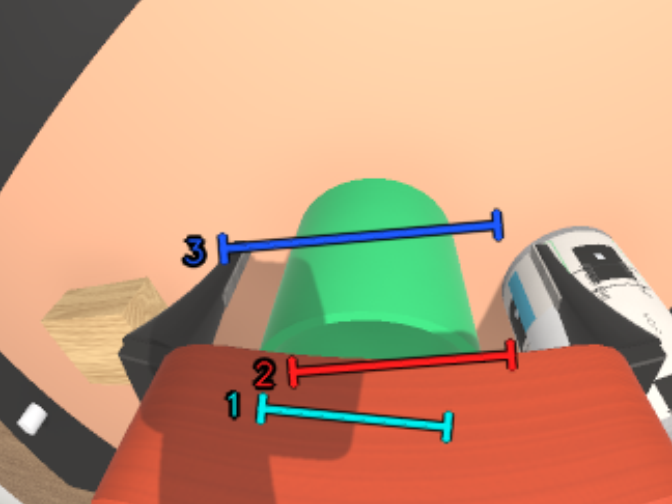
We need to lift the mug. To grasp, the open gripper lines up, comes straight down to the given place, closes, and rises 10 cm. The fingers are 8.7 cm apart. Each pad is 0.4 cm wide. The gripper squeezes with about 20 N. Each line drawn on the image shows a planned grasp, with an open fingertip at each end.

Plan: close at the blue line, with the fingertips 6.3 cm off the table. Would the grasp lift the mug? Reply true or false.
false
